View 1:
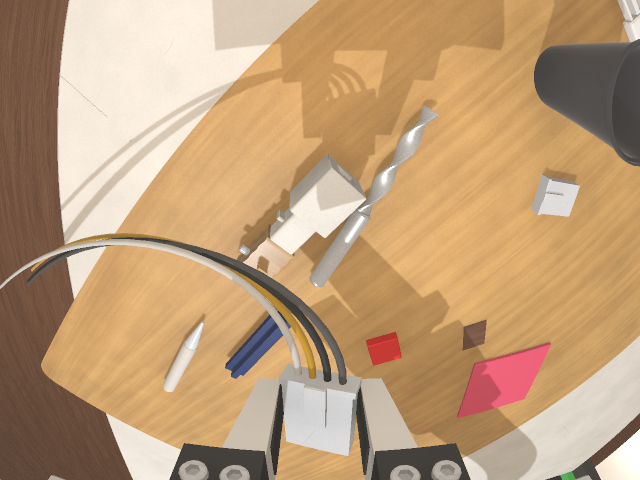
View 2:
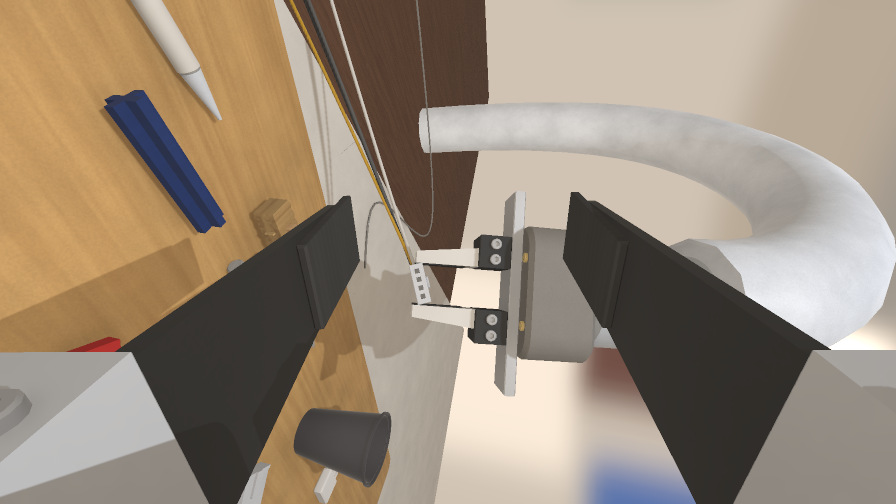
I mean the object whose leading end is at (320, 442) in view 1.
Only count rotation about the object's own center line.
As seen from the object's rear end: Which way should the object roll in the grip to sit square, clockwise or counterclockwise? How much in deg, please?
counterclockwise, 18°

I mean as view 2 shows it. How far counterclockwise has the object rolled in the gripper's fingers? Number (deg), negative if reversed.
18

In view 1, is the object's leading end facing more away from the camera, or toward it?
away

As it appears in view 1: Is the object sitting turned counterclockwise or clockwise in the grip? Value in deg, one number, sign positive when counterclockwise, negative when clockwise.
-18
